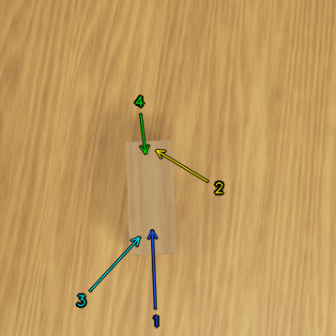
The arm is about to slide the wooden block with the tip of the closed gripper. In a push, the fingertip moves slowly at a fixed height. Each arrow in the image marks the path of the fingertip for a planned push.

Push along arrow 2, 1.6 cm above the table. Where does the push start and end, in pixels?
From (207, 181) to (156, 150)

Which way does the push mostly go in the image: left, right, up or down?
left

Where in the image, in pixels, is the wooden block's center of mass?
(151, 200)

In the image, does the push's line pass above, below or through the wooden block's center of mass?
Above it

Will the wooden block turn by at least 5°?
Yes.
